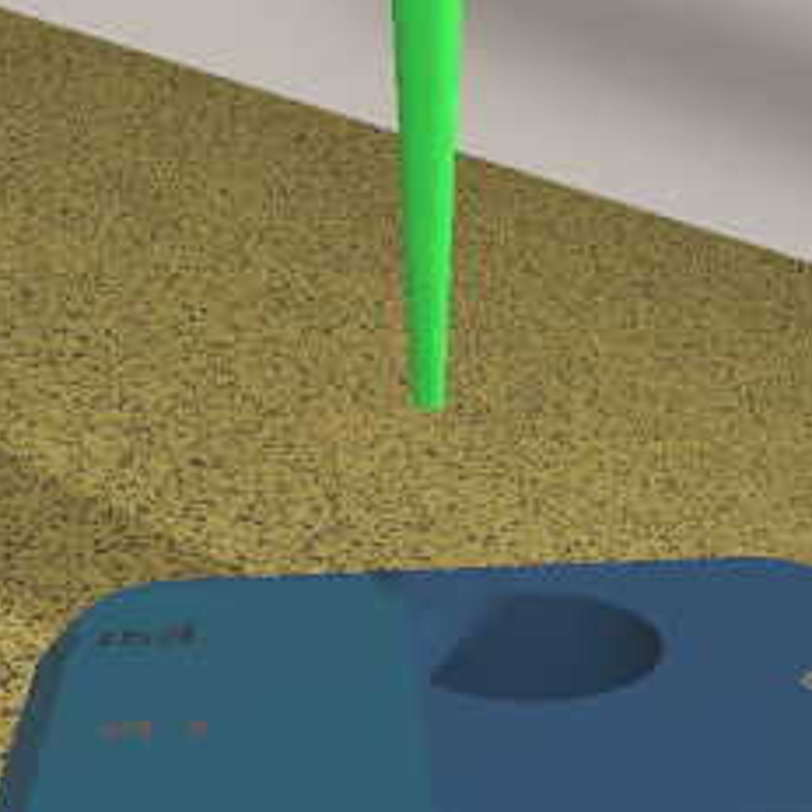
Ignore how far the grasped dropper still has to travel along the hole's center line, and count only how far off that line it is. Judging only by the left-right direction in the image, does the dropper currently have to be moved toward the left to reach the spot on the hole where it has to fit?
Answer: No
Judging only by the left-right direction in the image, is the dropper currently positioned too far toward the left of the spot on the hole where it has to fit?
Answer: Yes
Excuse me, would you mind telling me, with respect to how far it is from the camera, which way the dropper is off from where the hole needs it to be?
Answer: Too near the camera
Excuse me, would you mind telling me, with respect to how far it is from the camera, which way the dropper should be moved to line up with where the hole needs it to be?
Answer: Farther from the camera
